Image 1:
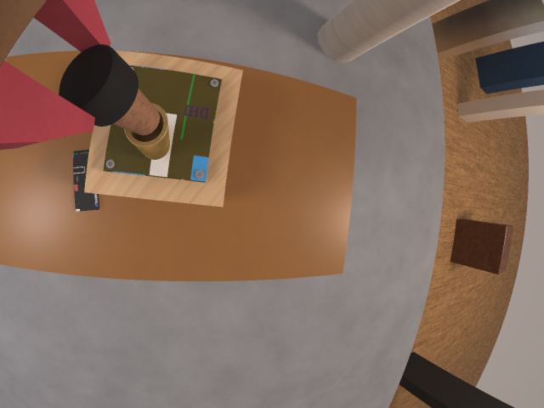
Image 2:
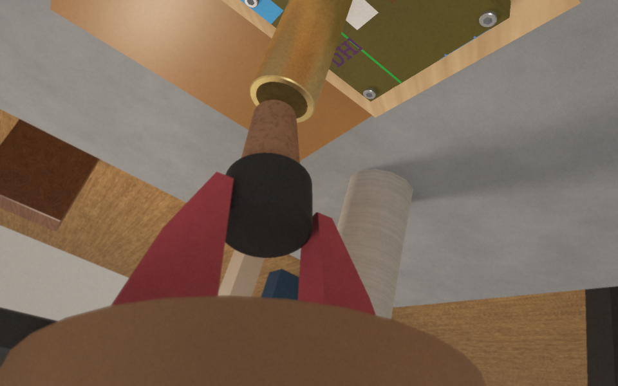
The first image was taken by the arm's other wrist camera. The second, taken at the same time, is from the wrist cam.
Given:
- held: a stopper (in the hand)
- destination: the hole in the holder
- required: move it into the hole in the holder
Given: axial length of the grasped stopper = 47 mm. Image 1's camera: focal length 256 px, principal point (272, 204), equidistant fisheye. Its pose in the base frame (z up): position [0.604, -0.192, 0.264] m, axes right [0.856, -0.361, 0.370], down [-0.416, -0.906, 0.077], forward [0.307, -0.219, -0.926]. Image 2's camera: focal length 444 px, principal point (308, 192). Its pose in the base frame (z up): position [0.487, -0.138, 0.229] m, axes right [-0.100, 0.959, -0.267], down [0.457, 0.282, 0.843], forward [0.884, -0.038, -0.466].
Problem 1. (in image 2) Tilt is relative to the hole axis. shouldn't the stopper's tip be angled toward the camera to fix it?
yes
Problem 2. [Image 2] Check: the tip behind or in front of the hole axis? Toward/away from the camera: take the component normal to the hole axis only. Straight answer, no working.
Behind
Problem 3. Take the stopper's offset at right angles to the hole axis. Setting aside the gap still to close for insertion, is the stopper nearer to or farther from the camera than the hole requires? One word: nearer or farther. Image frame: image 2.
farther
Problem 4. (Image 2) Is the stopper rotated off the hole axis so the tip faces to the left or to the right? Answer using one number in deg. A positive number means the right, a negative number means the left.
-10
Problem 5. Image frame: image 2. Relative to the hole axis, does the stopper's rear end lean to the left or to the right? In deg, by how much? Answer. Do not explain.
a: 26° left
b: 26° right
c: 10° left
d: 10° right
d
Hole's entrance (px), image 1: (145, 124)
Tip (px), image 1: (146, 120)
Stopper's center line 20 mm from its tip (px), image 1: (124, 105)
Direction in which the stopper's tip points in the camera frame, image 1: [-0.01, 0.02, 1.00]
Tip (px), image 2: (274, 118)
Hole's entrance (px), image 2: (281, 101)
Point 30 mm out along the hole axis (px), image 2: (251, 177)
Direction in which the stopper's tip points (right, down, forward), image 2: [0.00, -0.72, 0.70]
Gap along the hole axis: 7 mm
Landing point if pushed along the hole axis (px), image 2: (280, 102)
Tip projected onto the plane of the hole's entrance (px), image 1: (147, 124)
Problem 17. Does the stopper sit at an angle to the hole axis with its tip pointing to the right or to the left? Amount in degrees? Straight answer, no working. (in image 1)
21° right
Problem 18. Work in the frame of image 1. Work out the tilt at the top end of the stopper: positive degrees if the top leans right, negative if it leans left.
-21°
